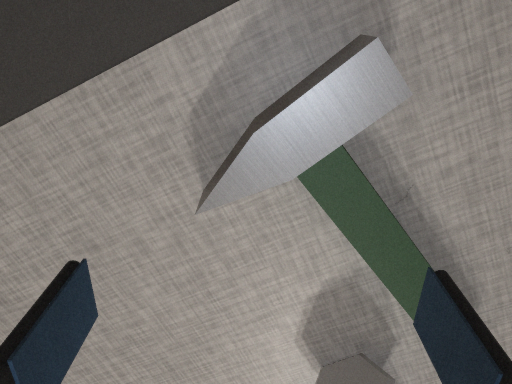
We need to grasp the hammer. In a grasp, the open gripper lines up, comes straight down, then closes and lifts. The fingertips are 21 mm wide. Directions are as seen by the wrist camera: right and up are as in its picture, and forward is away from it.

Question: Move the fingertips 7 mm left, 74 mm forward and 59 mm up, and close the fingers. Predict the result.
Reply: A finger hits the hammer on the way in.

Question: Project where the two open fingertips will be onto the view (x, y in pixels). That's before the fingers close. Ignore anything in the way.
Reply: (145, 128) and (338, 132)
